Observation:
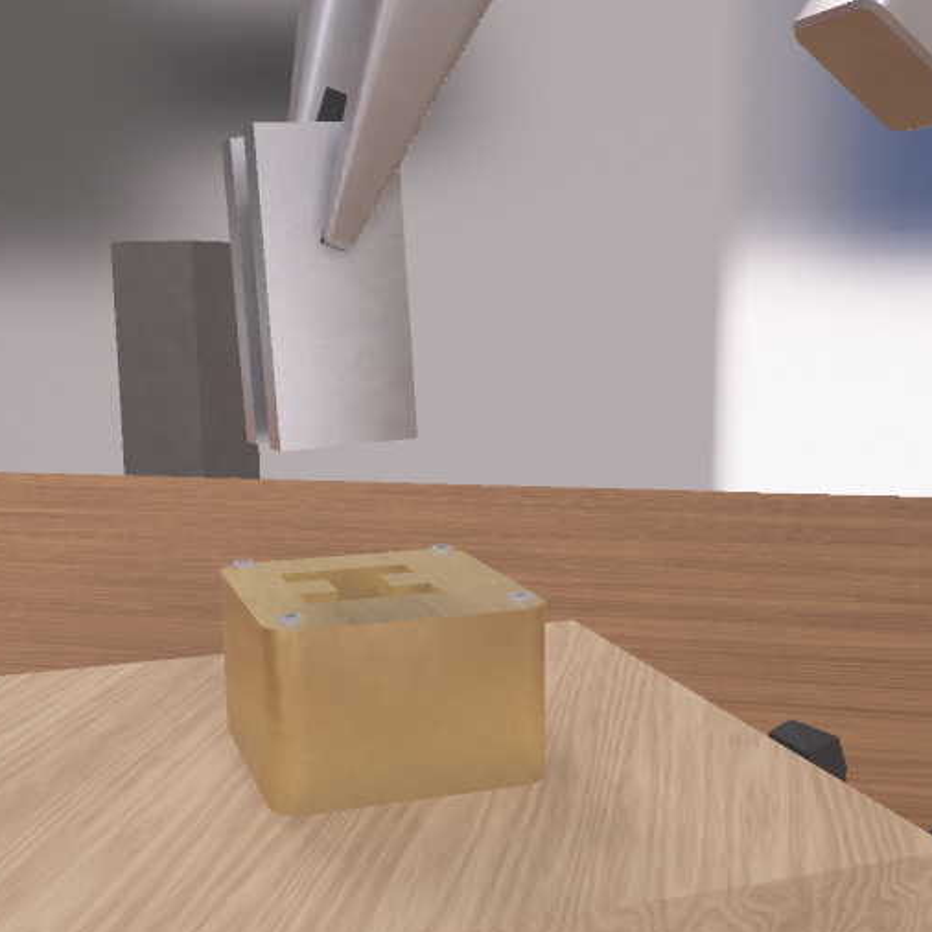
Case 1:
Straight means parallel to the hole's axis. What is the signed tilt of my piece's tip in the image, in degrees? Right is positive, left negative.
2.7°
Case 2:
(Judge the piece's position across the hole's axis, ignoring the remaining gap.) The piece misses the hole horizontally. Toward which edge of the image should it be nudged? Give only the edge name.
right
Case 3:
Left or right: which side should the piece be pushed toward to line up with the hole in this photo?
right
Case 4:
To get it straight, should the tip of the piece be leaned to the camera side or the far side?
Lean it 2.1° to the far side.
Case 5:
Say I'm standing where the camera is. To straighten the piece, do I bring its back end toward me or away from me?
Toward
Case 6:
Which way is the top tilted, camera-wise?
Away from the camera.
